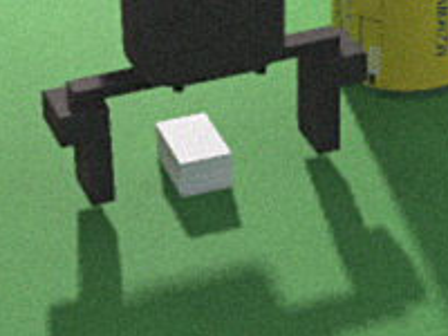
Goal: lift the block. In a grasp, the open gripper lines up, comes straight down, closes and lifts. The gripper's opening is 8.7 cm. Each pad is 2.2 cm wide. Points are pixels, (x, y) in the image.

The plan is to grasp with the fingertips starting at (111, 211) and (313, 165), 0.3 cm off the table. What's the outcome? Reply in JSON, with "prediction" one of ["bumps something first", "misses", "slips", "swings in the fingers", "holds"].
{"prediction": "holds"}
